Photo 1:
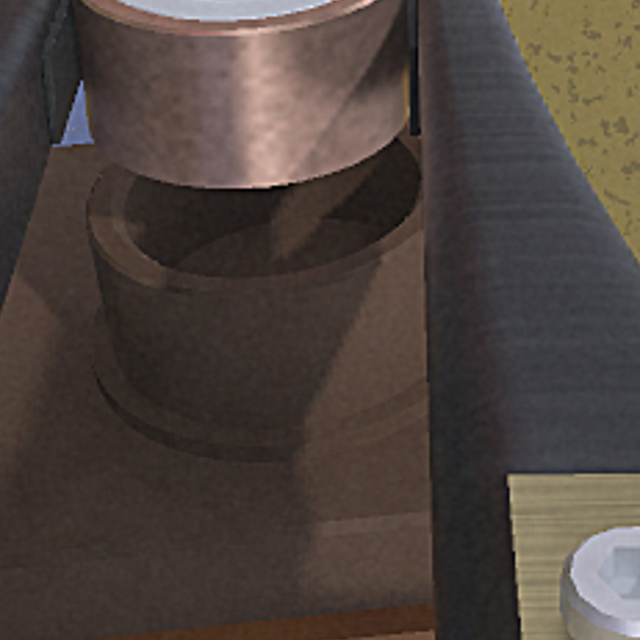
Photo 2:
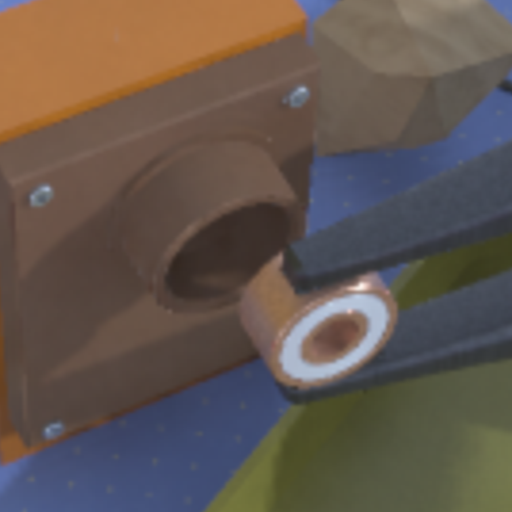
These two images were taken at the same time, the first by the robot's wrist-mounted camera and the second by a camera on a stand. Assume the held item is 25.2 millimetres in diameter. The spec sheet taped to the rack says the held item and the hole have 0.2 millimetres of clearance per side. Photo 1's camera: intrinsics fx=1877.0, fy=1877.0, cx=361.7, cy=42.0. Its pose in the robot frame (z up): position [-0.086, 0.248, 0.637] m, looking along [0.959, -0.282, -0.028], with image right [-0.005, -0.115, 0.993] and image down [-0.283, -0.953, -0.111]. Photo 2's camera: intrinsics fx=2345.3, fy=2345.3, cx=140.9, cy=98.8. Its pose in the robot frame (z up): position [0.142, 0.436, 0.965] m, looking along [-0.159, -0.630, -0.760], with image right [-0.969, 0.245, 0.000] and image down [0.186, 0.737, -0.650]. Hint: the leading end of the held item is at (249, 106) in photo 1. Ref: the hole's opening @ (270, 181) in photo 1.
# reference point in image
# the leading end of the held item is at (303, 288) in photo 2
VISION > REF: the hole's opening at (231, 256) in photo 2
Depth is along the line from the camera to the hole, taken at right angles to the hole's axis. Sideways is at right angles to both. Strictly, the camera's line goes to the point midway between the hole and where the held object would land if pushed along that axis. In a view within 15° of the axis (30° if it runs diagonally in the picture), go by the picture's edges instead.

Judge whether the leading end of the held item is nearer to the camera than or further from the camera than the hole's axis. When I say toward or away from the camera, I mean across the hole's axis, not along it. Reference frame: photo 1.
Nearer

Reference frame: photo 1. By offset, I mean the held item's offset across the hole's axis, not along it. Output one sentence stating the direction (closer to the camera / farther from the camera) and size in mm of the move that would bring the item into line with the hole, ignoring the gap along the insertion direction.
Move it 8 mm farther from the camera.

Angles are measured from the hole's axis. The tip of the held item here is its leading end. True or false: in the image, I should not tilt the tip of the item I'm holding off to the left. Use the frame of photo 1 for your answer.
True

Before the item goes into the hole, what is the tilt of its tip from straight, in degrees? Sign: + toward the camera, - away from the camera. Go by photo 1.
+2°

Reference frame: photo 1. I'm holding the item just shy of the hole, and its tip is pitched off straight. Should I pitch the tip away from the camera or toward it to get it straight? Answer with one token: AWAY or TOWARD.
AWAY
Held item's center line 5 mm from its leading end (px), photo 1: (245, 49)
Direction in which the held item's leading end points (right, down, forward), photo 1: [0.04, 0.90, 0.44]
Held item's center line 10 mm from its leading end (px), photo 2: (328, 328)
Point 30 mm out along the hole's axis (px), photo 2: (311, 380)
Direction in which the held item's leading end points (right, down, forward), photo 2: [-0.40, -0.64, 0.65]
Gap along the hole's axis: 12 mm
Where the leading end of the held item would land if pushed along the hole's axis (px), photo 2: (270, 239)
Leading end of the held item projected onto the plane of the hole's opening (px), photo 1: (270, 235)
